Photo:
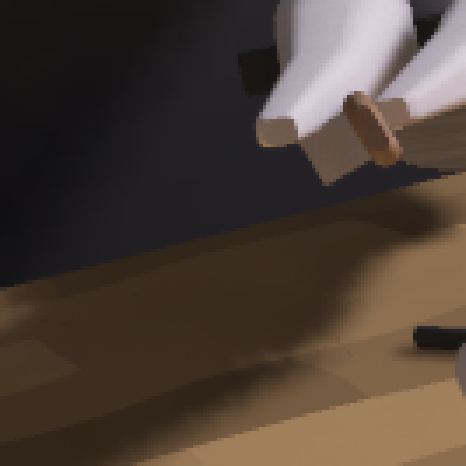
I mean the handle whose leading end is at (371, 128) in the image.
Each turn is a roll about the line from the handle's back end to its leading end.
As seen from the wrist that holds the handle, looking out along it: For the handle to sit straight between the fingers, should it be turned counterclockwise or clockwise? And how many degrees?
counterclockwise, 21°

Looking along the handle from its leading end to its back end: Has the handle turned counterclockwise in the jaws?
yes

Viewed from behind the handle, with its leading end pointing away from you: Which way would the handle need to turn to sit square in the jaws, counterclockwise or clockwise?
counterclockwise

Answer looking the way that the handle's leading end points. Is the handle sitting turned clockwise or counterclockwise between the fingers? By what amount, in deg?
clockwise, 21°
